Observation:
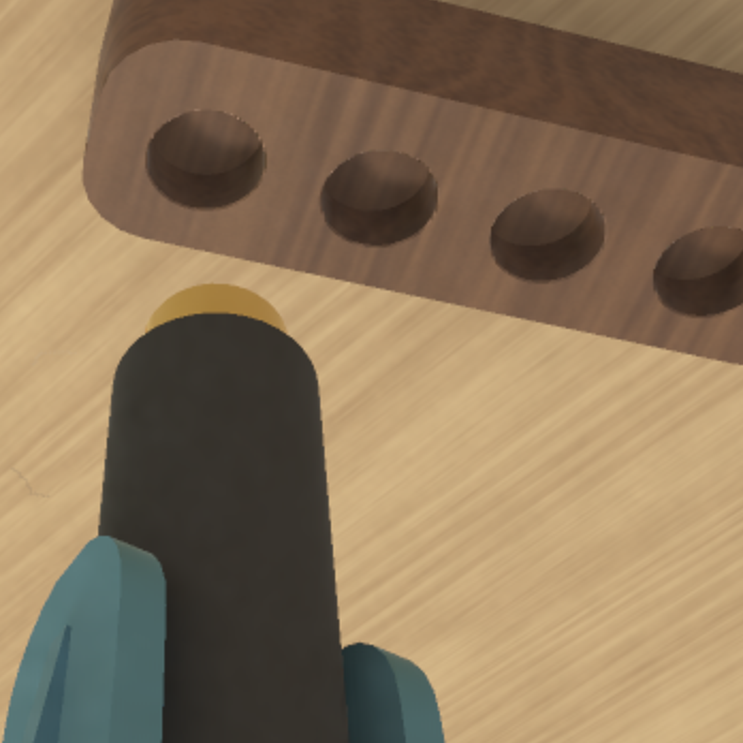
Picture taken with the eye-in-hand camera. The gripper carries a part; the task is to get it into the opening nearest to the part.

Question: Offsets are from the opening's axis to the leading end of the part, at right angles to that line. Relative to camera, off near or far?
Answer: Near
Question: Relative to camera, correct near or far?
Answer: Far
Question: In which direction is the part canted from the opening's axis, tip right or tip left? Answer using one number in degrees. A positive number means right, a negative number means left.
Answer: 0
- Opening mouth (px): [205, 161]
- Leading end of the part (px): [215, 337]
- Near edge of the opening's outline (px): [206, 111]
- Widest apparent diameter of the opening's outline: 118 px
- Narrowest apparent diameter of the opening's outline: 98 px
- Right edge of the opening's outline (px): [265, 162]
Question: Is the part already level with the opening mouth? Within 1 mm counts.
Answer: No
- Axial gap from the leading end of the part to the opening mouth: 47.4 mm
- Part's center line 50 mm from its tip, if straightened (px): [213, 708]
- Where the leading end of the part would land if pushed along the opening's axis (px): [217, 126]
